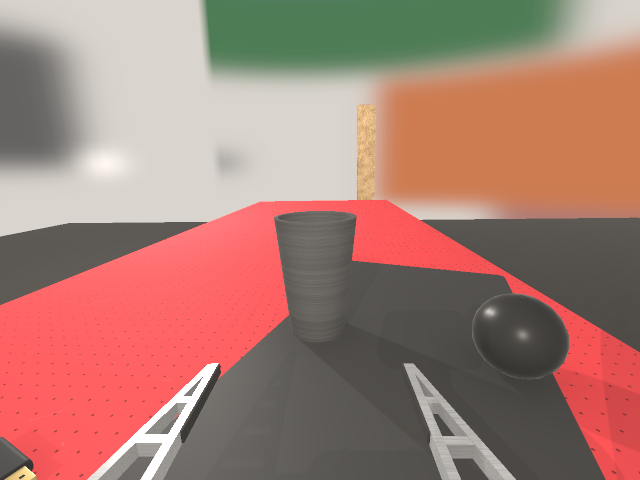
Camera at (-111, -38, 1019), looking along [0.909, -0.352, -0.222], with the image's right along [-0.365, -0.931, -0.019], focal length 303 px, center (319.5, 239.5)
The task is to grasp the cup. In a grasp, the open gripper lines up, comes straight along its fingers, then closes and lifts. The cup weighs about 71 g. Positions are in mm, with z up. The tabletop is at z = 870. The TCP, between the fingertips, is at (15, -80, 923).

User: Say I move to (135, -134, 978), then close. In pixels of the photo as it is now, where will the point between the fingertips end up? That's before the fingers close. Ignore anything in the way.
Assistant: (320, 217)

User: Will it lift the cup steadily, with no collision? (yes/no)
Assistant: yes
